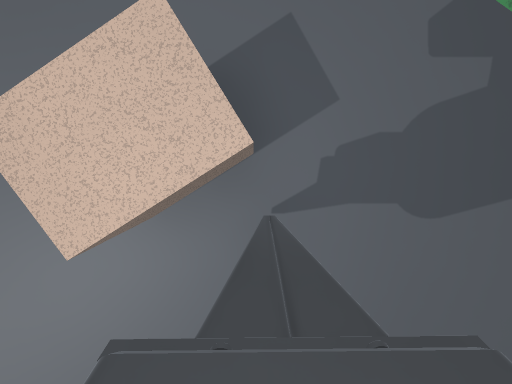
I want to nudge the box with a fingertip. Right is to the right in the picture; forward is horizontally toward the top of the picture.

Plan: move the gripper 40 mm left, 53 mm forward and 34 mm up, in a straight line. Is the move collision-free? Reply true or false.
false

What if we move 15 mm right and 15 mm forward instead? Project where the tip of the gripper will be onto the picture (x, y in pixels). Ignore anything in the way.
(293, 193)

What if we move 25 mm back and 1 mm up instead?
(268, 256)

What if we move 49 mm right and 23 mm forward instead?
(346, 182)
